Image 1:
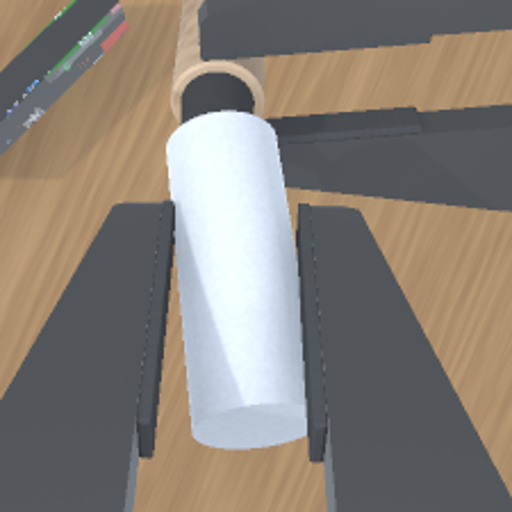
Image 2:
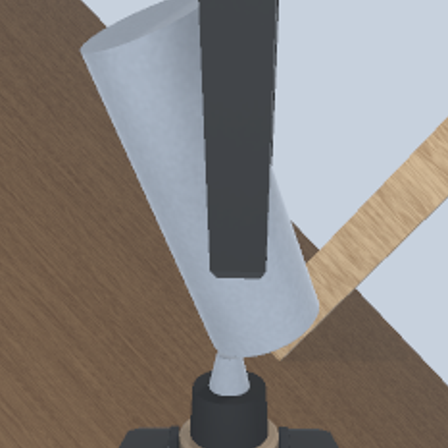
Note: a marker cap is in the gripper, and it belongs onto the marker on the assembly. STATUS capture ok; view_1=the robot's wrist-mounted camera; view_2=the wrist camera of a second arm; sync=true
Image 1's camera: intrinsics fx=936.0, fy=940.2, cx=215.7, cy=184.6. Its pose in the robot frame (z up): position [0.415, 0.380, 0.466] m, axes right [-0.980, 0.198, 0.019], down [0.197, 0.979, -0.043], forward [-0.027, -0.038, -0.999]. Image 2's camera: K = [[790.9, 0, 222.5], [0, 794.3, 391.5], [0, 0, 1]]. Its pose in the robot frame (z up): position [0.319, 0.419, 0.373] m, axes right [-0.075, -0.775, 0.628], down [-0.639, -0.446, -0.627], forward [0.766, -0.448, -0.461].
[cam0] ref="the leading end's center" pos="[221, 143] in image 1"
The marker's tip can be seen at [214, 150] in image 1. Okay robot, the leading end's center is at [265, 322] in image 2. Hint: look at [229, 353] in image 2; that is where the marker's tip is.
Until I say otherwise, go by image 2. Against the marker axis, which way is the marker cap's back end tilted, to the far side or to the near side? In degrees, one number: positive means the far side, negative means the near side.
-7.3

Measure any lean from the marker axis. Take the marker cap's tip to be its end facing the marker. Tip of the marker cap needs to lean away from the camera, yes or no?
No

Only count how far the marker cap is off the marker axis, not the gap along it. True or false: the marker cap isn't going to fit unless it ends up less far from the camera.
False

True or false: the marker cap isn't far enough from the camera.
True

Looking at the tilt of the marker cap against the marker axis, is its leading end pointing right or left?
Right

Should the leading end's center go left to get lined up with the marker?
Yes

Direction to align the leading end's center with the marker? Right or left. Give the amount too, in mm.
Left, 5.0 mm
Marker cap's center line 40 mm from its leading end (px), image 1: [256, 413]
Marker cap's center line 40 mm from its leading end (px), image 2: [151, 36]
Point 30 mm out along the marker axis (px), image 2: [230, 142]
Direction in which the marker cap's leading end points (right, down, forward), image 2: [0.35, 0.75, 0.56]
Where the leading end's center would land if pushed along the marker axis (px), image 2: [264, 358]
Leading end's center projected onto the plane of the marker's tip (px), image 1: [222, 122]
